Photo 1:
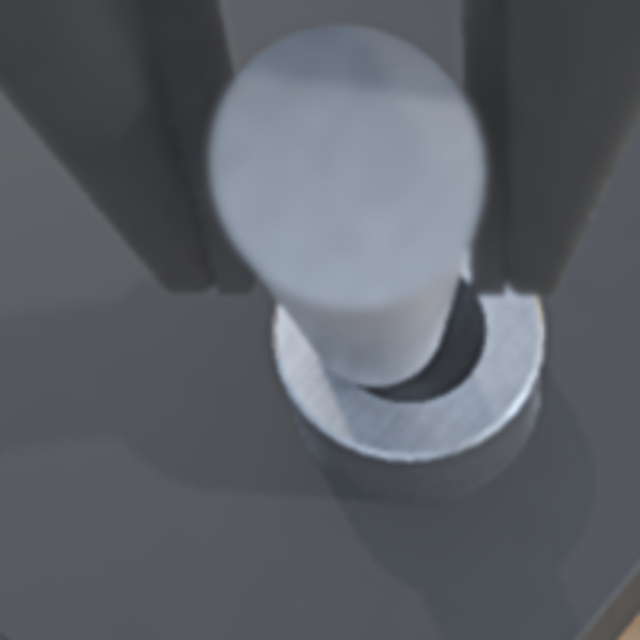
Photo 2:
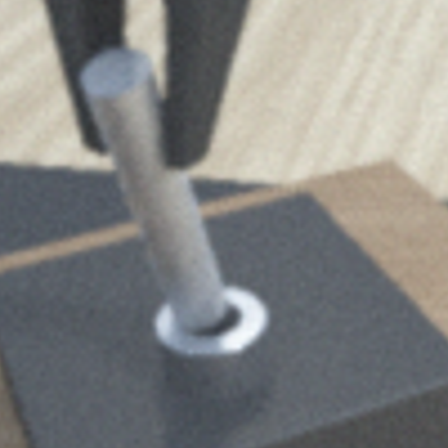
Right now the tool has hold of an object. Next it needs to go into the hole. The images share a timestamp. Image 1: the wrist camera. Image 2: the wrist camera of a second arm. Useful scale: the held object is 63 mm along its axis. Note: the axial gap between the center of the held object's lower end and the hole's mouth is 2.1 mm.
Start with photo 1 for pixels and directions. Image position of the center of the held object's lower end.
(373, 314)

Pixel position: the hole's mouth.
(408, 328)

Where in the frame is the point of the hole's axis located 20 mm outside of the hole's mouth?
(393, 206)

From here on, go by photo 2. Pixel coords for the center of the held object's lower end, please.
(198, 305)

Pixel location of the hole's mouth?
(210, 318)

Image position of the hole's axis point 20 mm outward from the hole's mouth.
(201, 232)

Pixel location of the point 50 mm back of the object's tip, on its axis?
(136, 130)

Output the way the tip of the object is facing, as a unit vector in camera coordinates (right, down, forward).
[0.12, 0.60, 0.79]

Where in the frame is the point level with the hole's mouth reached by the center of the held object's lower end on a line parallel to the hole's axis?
(199, 314)

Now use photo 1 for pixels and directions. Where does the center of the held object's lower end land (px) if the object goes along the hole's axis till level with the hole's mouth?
(375, 325)

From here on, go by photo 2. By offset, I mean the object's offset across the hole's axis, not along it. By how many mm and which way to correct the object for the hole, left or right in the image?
2.1 mm right

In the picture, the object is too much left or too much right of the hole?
Too much left

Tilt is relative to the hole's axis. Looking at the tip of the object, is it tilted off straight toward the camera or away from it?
Away

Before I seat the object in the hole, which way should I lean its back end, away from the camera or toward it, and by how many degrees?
Away from the camera, by 18 degrees.

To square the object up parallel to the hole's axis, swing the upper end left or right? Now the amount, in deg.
Right, 8 degrees

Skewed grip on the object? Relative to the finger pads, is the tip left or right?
Left

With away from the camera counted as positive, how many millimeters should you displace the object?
-1.8 mm

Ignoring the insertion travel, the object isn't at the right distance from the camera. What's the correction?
Bring it closer to the camera.
